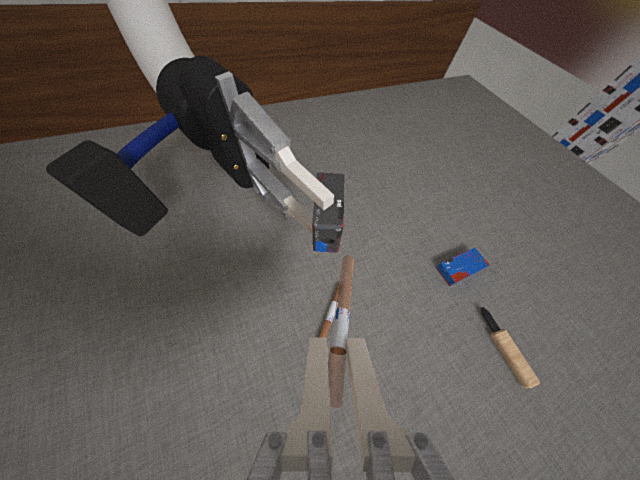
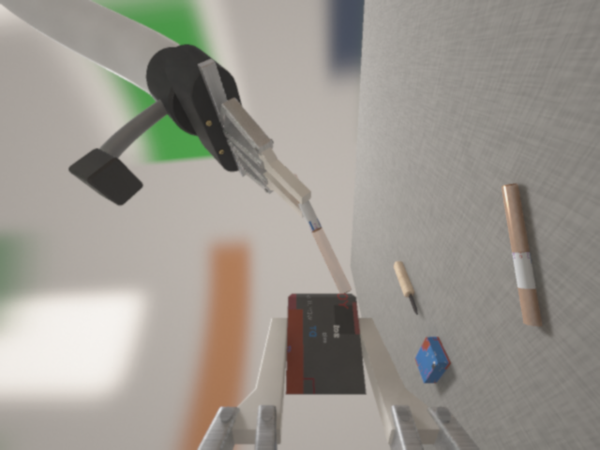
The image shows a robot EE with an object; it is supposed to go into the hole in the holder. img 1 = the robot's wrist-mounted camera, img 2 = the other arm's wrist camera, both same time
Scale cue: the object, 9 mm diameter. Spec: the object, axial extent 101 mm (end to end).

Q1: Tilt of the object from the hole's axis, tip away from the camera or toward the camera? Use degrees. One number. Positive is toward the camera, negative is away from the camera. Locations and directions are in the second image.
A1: -11

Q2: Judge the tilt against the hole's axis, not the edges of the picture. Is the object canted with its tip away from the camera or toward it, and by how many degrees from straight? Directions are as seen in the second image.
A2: Tip away from the camera, 11°

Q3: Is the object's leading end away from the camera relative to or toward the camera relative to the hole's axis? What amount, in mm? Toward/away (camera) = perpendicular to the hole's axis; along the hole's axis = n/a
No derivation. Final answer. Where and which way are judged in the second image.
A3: away, 20.1 mm

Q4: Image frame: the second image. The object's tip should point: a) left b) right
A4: a

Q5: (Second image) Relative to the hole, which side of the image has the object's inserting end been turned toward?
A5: Right

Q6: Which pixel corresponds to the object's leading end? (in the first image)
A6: (347, 259)

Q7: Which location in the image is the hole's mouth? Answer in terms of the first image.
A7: (327, 242)

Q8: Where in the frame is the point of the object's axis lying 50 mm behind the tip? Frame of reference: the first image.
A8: (342, 311)

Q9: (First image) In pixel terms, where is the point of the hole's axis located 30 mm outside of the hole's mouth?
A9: (325, 280)

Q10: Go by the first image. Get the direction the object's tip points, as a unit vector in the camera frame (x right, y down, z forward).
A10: [0.16, -0.60, 0.78]

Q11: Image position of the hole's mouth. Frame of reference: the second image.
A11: (321, 295)

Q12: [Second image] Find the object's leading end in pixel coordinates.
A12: (346, 292)

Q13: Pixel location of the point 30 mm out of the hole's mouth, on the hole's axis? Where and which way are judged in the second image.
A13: (319, 250)

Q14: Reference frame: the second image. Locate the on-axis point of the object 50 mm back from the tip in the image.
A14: (317, 230)

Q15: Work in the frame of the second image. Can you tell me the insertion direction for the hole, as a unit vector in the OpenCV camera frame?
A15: [0.00, 0.91, -0.41]

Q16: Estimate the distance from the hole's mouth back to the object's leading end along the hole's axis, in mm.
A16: 4.0 mm

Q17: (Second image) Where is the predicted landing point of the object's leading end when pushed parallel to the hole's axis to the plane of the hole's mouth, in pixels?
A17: (346, 298)

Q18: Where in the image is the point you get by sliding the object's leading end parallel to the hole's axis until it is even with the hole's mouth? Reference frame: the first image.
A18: (347, 254)
